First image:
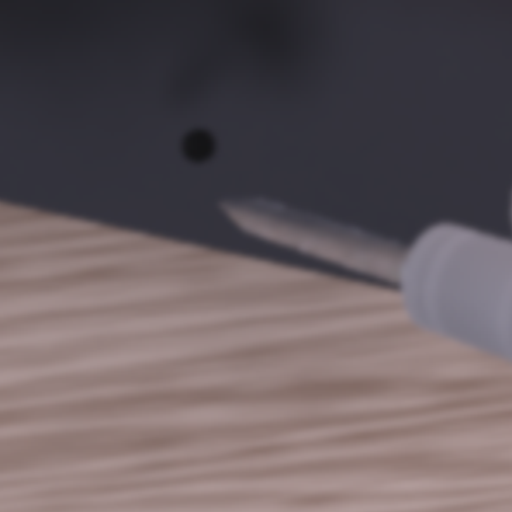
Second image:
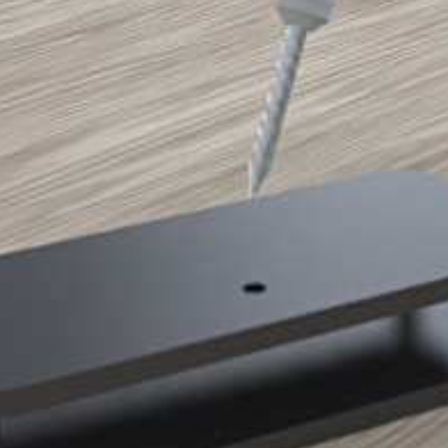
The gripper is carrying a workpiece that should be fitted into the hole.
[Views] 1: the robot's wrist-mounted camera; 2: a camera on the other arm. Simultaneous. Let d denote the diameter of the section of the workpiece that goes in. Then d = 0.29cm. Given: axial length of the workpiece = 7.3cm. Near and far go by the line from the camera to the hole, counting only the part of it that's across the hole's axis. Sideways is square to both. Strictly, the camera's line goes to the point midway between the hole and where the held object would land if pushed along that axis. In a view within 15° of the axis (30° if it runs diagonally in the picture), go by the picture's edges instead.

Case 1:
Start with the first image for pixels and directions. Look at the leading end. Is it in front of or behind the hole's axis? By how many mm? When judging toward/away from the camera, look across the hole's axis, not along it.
0 mm
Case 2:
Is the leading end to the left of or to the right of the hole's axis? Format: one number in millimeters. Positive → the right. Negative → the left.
-1
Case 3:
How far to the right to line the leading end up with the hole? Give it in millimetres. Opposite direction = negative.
1
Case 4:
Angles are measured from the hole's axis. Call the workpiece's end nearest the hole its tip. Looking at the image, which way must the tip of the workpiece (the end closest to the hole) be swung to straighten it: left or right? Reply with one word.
right
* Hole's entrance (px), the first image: [198, 145]
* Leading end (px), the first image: [221, 204]
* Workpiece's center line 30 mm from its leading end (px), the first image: [482, 291]
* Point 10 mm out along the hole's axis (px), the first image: [218, 183]
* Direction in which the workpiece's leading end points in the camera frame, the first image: [-0.61, -0.07, 0.79]
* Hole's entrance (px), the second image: [254, 288]
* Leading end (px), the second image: [251, 197]
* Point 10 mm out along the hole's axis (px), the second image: [252, 221]
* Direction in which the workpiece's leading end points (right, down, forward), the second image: [-0.27, 0.96, -0.10]
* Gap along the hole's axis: 14 mm
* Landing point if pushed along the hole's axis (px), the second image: [254, 290]
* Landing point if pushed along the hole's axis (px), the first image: [194, 149]
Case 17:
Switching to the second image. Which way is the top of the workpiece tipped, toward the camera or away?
away
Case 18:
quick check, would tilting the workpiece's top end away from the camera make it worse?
yes
